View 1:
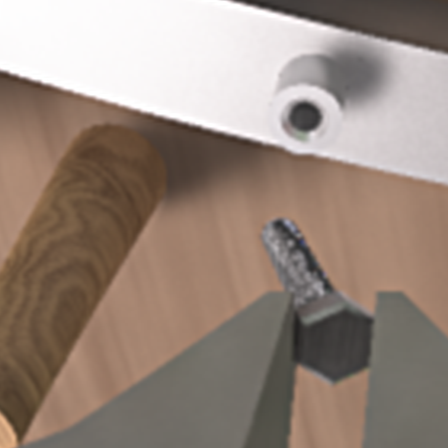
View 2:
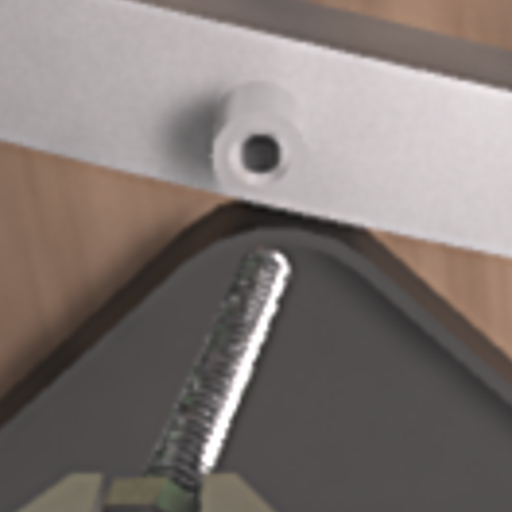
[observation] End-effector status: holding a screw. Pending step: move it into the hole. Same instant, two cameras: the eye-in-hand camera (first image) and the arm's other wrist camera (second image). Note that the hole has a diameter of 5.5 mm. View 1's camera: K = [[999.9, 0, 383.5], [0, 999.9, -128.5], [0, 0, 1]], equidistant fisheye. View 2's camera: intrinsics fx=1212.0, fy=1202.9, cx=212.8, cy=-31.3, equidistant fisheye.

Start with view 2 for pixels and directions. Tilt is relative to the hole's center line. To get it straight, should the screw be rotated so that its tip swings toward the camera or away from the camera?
Away from the camera

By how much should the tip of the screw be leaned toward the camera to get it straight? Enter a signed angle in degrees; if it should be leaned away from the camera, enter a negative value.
-13°

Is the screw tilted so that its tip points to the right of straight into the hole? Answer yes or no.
yes

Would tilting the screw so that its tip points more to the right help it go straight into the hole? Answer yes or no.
no
